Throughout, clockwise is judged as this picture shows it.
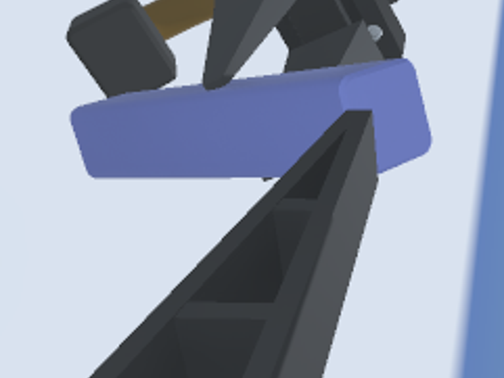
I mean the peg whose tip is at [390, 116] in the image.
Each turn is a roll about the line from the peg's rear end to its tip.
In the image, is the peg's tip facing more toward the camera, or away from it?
toward
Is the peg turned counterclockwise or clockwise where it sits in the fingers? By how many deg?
clockwise, 18 degrees
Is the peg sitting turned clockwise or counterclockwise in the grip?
clockwise
